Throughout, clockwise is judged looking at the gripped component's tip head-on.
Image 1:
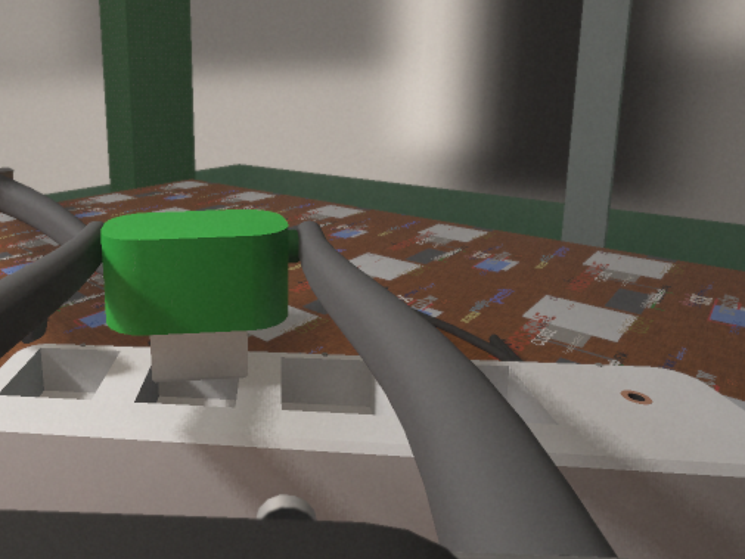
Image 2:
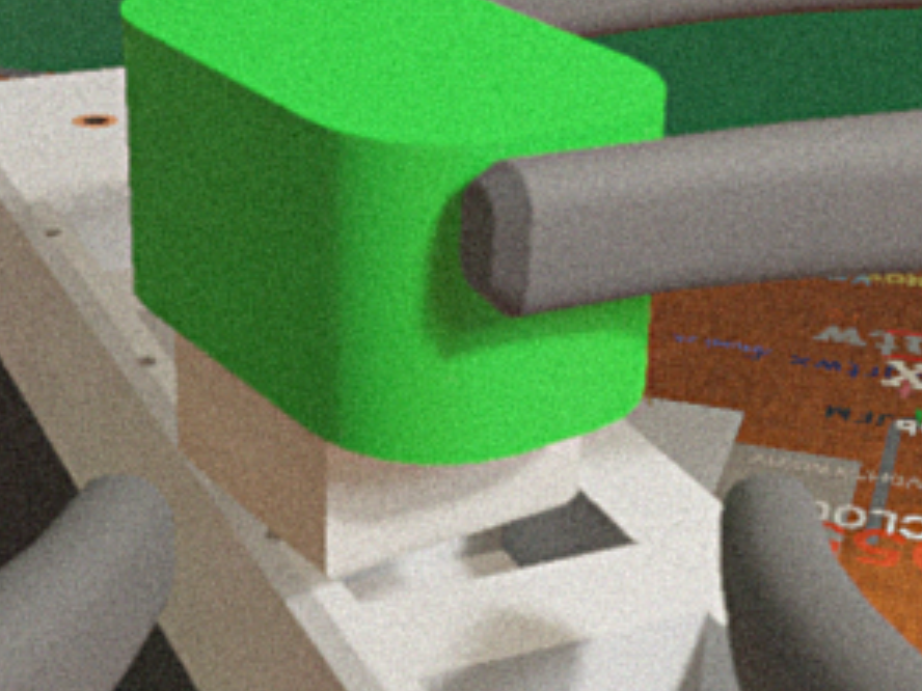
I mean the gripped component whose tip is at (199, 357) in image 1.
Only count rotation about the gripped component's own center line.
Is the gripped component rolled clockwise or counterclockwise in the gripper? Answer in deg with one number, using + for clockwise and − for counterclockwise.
6
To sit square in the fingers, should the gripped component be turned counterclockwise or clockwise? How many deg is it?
6° counterclockwise
